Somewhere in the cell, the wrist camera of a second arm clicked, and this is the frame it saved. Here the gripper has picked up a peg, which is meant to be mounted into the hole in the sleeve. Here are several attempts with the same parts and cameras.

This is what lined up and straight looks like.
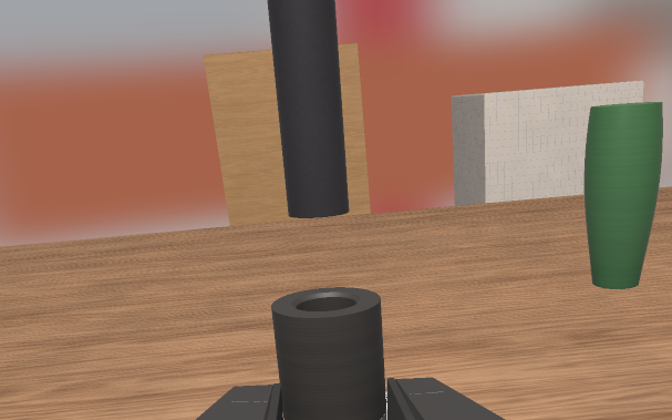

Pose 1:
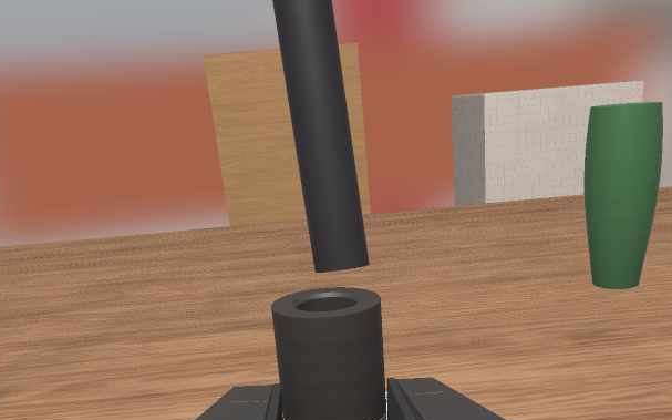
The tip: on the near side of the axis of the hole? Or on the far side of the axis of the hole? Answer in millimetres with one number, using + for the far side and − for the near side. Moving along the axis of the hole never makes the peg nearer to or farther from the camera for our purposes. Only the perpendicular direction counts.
8.3
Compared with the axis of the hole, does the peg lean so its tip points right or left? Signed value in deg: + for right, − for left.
4
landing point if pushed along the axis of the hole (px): (343, 288)

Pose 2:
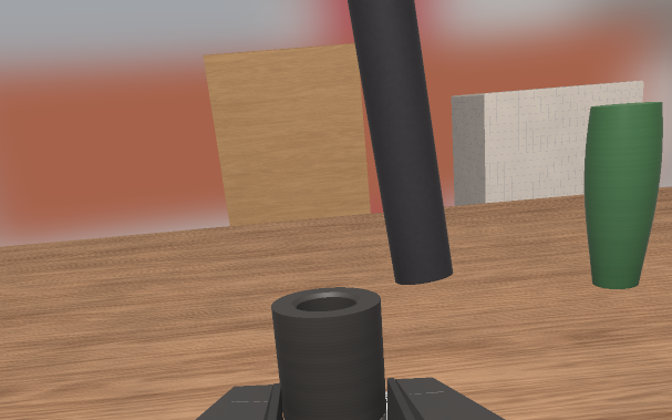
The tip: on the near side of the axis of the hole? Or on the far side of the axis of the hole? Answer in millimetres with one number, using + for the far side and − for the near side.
0.6
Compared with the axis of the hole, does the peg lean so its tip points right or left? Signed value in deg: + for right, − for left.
7
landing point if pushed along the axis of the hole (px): (424, 294)

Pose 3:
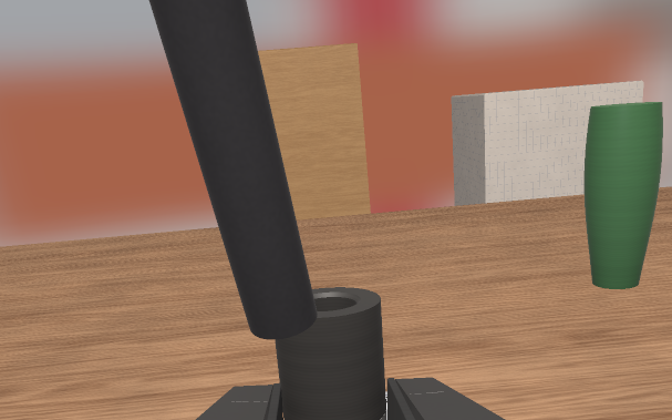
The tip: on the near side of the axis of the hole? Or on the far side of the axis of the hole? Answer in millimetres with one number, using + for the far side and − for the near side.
-17.7
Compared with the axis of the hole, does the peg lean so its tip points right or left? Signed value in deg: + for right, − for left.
7
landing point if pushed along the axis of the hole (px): (285, 335)

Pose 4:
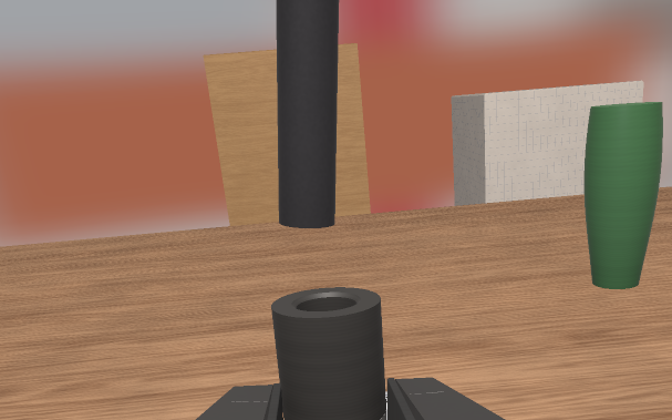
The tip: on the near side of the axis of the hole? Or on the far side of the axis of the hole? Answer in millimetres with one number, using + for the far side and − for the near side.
9.7
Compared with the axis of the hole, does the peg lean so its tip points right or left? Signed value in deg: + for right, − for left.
-5
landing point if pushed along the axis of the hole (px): (312, 289)

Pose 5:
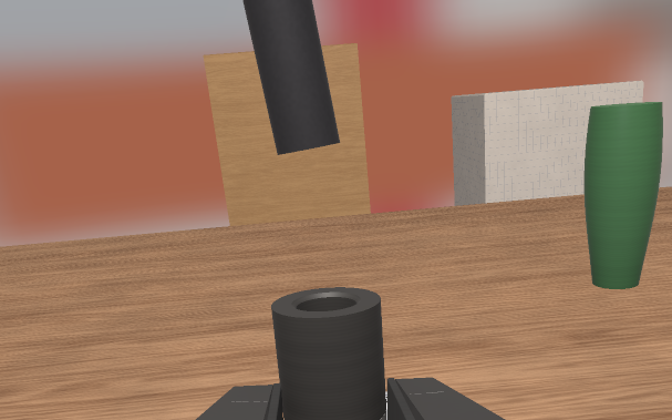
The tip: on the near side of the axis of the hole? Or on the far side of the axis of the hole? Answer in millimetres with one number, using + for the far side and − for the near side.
-1.5
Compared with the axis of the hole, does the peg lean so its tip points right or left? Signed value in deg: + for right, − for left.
7
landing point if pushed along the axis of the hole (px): (322, 303)

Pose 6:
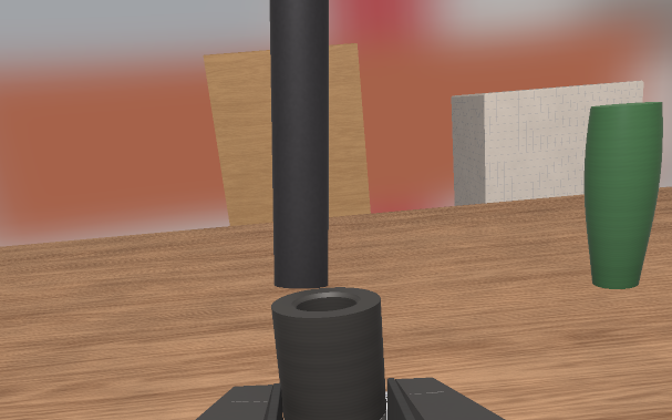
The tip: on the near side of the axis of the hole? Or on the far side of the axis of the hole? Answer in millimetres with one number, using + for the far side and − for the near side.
10.4
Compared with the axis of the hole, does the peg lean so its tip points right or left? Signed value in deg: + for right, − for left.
-5
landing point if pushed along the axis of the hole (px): (301, 289)

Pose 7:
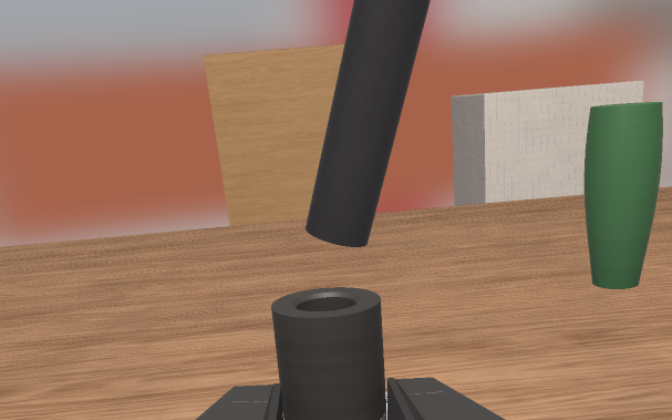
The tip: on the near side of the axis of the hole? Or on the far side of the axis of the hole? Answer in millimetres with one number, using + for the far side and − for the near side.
-6.7
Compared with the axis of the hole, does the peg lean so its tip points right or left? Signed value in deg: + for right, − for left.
-17
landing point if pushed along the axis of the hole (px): (342, 310)
